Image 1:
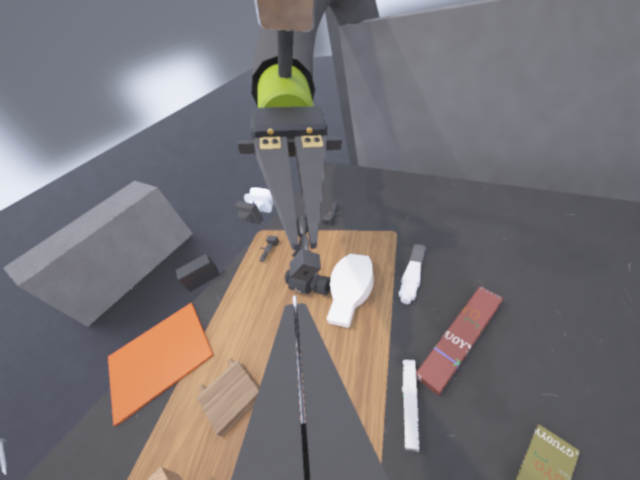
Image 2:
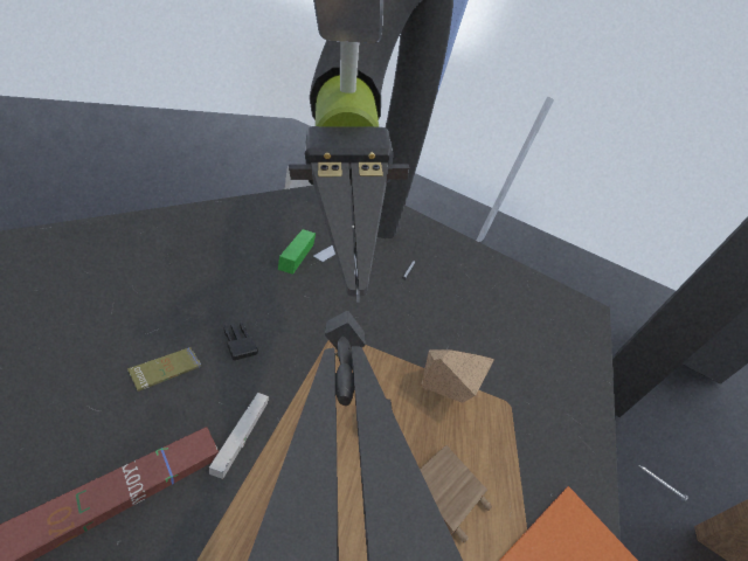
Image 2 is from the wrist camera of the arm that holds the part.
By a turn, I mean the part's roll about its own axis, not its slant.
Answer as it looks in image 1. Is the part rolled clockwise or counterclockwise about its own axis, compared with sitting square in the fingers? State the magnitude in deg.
30 degrees clockwise
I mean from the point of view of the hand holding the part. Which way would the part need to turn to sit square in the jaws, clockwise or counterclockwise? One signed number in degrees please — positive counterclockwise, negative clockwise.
-30
